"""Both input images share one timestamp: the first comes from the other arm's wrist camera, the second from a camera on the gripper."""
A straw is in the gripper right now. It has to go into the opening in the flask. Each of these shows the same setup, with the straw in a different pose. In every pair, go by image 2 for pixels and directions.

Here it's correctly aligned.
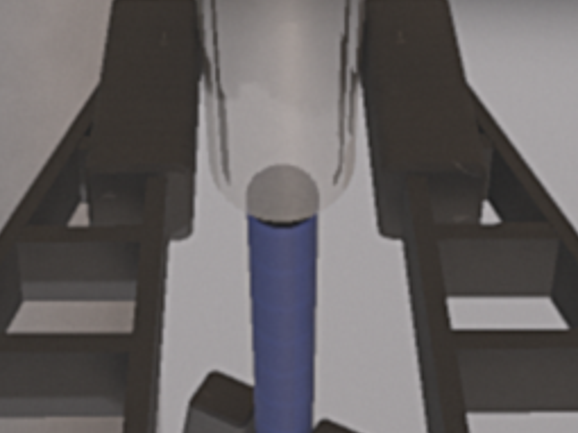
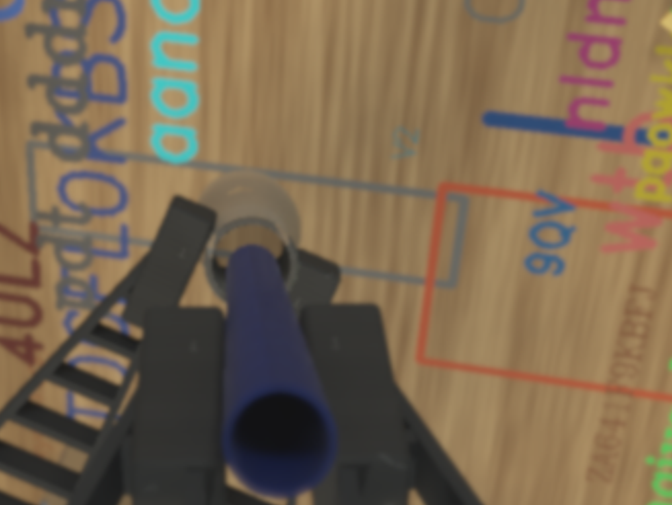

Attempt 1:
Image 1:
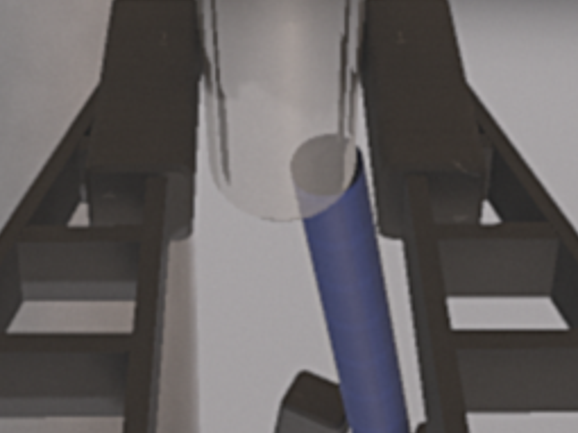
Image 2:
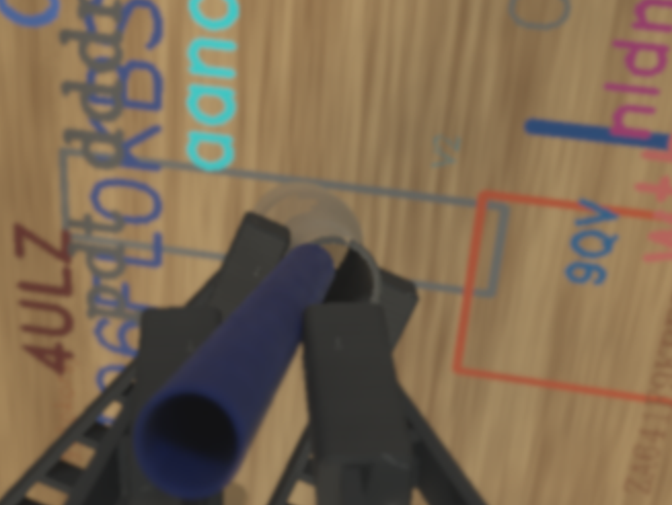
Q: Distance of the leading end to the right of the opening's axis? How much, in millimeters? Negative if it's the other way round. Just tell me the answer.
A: -4
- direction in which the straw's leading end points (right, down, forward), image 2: [0.14, 0.00, 0.99]

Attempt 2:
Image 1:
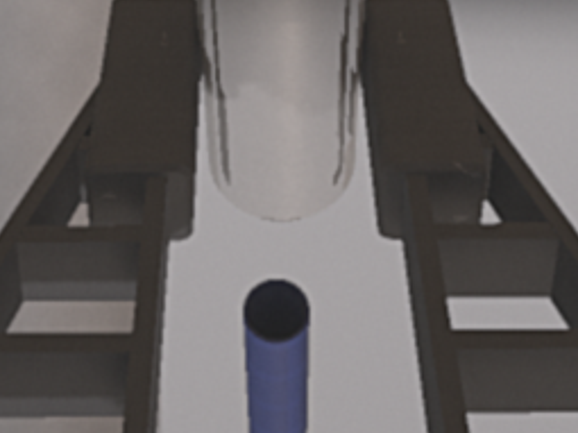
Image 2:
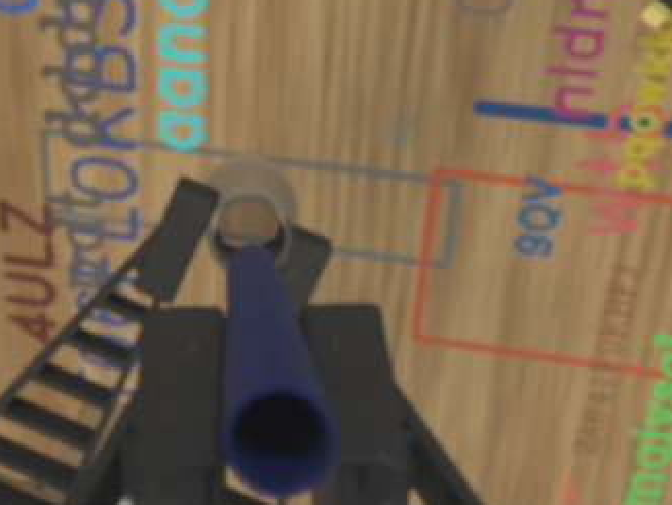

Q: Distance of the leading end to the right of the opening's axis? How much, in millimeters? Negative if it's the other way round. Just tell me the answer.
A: 0
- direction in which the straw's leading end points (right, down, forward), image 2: [-0.01, 0.00, 1.00]

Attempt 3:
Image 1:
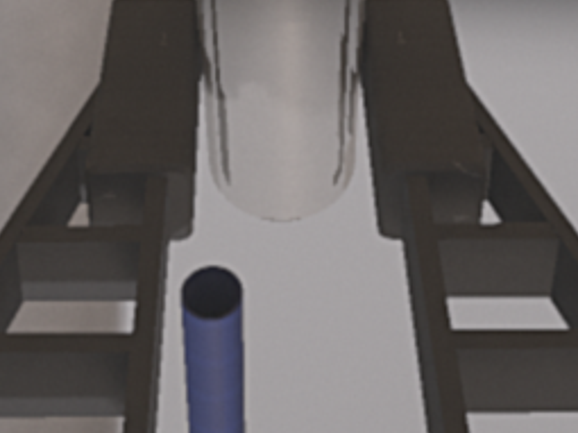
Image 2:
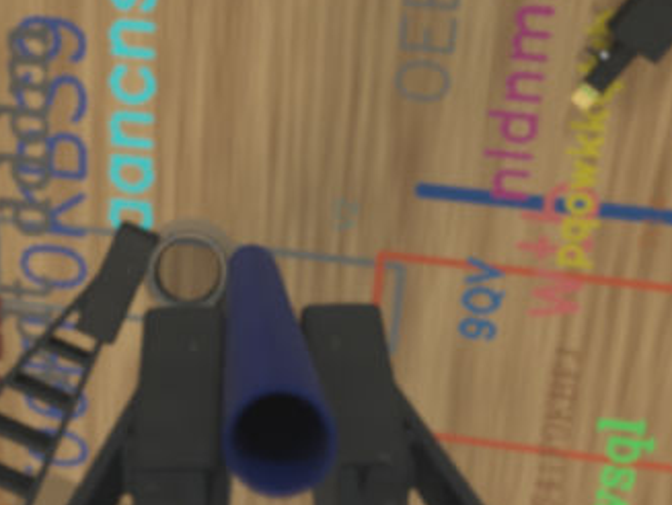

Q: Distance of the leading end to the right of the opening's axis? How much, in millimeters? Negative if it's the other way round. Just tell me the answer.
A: 10
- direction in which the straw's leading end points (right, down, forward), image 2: [-0.01, 0.00, 1.00]
